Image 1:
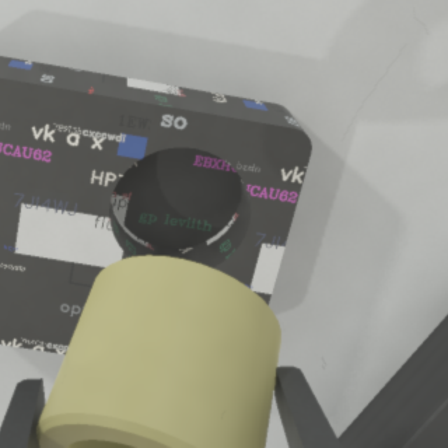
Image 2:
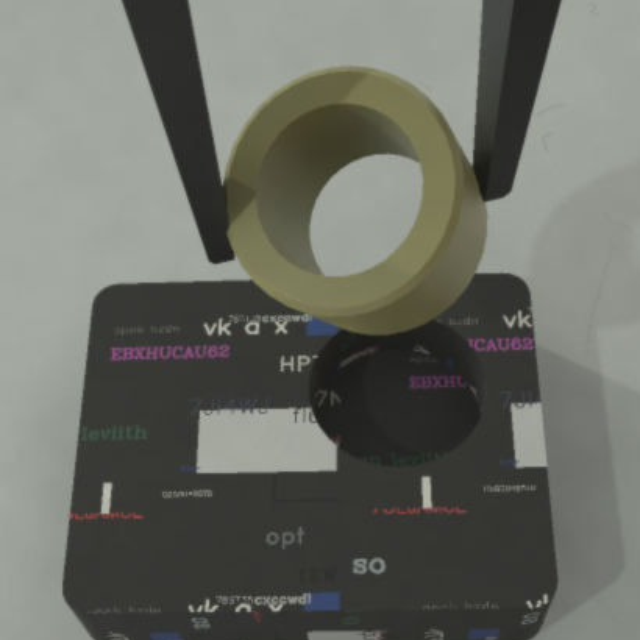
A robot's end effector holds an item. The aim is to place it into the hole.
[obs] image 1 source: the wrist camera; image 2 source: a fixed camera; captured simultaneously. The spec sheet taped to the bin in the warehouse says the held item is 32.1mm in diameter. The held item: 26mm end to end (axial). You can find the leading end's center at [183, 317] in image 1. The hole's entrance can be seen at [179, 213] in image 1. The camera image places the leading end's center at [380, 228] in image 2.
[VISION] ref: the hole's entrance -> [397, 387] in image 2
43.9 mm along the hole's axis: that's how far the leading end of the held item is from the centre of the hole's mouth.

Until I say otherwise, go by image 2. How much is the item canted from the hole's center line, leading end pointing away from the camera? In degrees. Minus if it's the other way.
28

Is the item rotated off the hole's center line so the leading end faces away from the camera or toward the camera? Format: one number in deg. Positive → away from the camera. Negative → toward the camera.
28

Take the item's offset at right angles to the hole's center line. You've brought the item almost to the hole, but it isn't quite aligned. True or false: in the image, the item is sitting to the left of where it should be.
True

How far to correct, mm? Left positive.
-3.2 mm

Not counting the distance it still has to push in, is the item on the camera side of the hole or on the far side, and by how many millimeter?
On the far side, 1.9 mm.

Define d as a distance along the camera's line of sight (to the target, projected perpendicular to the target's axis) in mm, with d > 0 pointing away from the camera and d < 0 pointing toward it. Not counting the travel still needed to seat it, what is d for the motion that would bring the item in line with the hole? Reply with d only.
-1.9
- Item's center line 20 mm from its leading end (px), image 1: [151, 435]
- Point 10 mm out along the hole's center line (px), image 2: [397, 358]
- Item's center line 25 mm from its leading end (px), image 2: [340, 192]
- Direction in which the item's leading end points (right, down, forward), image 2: [0.27, -0.02, 0.96]
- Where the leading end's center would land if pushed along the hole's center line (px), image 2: [379, 377]
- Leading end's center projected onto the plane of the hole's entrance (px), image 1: [168, 203]
